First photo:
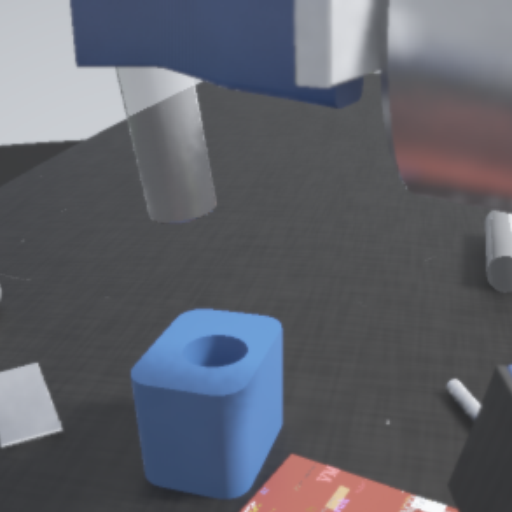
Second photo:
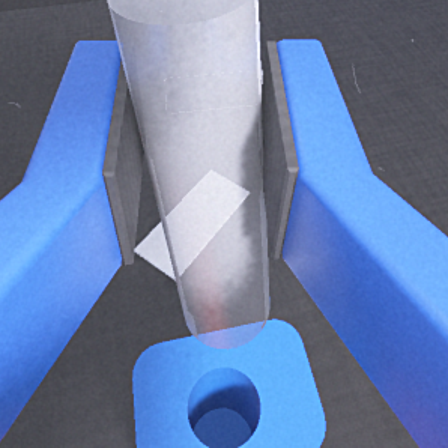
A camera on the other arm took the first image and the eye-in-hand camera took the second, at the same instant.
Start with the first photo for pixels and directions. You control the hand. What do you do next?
Swing the gripped test tube's top 6° right and 3° farther from the camera, pivoting on its bottom. Shift the gripped test tube 7 mm right and 4 mm closer to the camera. Then push it straight in.

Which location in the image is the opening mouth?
(215, 350)

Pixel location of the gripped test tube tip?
(183, 211)

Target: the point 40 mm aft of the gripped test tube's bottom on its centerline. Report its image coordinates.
(156, 81)

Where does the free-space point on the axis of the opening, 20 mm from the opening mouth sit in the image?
(211, 293)

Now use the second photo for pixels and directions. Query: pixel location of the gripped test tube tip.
(227, 307)

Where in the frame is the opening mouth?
(224, 407)

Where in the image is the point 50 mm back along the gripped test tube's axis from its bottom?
(206, 160)

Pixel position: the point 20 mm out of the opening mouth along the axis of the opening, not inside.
(225, 381)

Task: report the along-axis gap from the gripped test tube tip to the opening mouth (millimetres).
46 mm

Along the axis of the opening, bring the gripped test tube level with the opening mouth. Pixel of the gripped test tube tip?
(223, 377)

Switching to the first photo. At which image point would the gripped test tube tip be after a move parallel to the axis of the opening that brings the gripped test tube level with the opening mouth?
(194, 345)

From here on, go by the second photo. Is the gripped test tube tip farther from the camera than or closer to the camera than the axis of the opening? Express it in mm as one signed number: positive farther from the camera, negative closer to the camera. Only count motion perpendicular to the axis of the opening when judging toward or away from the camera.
+8

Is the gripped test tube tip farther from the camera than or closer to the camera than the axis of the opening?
Farther
